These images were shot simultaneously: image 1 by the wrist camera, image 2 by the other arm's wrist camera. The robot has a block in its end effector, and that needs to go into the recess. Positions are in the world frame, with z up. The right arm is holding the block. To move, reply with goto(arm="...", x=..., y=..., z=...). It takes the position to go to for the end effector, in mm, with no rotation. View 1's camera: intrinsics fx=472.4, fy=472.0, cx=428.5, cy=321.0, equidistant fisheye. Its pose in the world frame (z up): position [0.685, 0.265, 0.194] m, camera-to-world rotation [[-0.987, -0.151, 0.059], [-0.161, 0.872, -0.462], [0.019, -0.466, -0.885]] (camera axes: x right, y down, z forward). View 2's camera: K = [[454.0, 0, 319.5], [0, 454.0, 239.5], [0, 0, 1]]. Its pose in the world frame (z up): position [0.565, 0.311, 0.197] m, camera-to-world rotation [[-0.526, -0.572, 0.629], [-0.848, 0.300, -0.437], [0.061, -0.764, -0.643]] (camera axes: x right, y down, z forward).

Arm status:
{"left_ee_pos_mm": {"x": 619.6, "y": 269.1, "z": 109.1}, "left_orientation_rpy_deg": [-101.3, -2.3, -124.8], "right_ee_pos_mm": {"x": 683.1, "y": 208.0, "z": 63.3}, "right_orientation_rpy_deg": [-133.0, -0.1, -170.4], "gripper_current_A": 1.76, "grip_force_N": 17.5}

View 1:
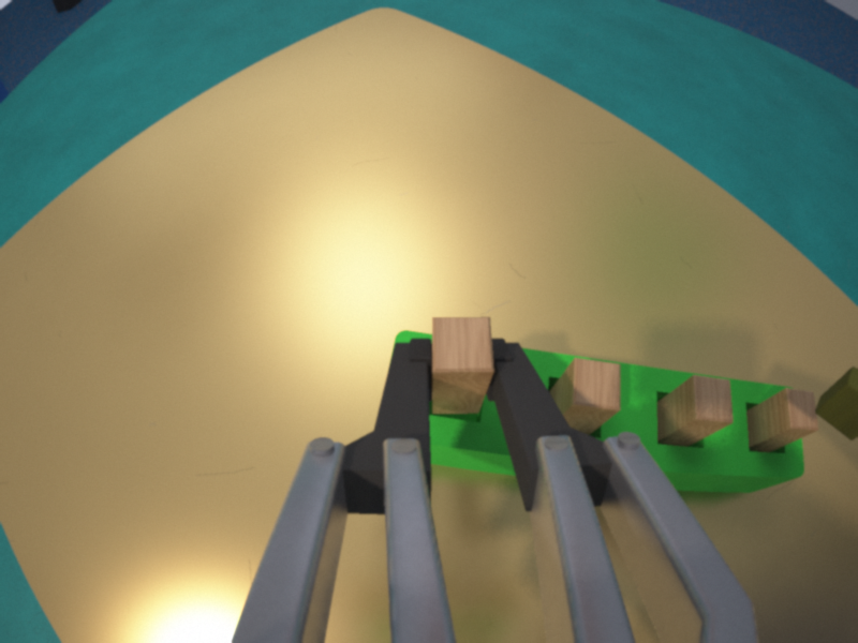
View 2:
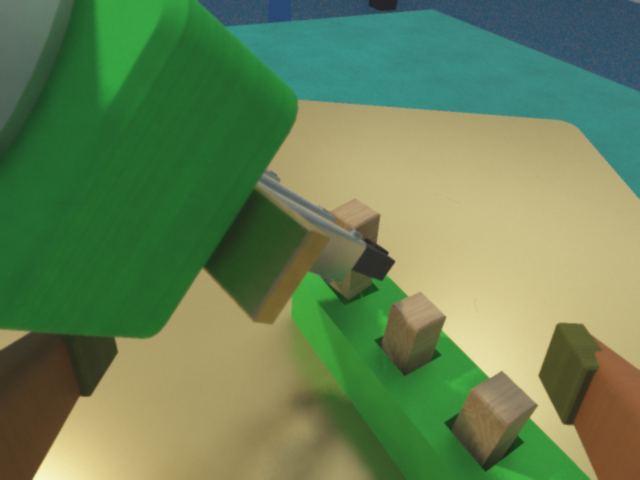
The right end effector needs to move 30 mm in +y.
goto(arm="right", x=683.1, y=238.0, z=63.3)
